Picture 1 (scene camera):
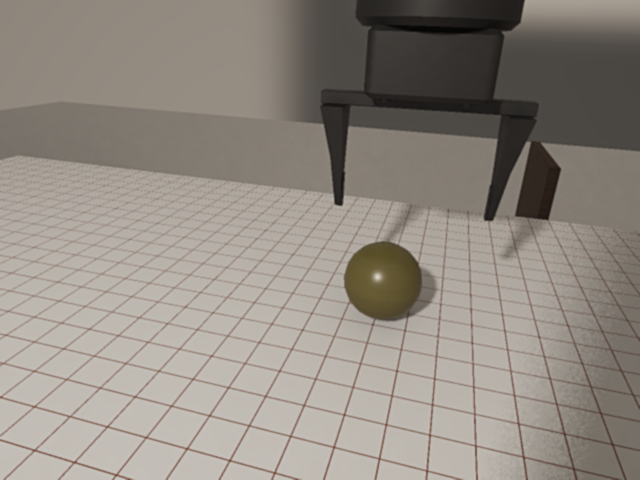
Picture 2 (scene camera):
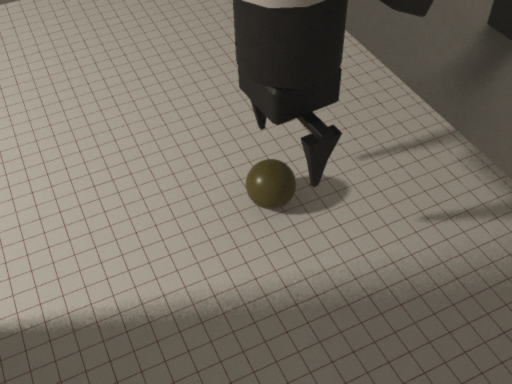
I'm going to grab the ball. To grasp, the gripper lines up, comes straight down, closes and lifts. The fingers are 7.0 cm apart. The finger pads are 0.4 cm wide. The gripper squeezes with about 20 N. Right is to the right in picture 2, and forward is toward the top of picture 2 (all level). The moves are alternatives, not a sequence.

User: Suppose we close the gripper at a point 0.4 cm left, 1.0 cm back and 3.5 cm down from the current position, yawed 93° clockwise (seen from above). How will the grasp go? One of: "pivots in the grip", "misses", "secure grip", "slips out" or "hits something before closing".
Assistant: slips out

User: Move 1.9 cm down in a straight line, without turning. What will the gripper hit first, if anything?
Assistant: Nothing

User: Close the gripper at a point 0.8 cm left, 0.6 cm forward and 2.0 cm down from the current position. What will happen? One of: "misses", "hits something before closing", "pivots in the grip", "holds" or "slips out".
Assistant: slips out

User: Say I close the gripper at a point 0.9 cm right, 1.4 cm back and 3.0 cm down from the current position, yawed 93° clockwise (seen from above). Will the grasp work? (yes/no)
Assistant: no

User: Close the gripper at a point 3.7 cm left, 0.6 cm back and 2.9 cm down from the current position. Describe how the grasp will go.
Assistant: The fingers miss it, and close on air.

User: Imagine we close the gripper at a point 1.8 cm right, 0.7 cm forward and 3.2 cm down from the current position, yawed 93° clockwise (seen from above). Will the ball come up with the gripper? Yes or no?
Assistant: No

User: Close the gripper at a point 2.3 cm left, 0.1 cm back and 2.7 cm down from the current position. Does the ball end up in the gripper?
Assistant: No

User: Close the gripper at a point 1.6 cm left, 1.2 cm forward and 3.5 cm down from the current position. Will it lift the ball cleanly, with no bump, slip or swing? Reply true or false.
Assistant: true

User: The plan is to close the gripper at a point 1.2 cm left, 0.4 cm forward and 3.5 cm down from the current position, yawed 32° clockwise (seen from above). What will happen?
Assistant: It's held firmly, and lifts cleanly.

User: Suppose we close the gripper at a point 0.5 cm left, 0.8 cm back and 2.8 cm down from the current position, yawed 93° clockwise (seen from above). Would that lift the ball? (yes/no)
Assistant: no

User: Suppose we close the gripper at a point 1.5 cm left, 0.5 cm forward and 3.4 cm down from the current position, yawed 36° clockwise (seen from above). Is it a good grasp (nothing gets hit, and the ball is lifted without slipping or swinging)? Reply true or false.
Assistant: true
